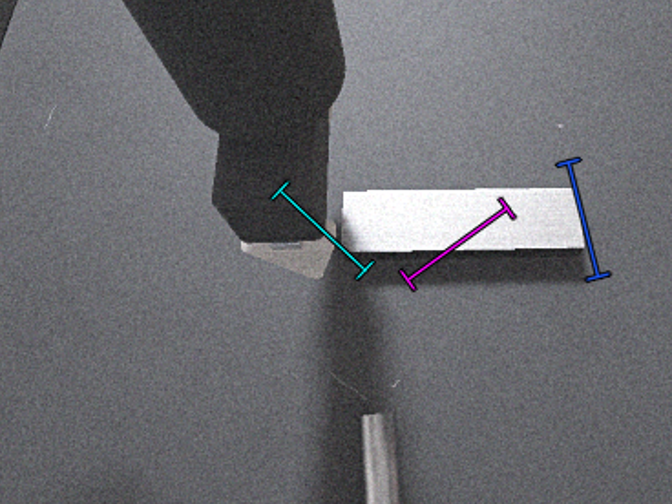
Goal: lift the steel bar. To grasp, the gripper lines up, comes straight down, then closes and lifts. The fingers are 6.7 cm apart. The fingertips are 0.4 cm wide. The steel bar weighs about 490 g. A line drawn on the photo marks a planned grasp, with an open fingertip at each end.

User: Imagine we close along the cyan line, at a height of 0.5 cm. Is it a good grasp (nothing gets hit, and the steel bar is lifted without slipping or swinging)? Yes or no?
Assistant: No
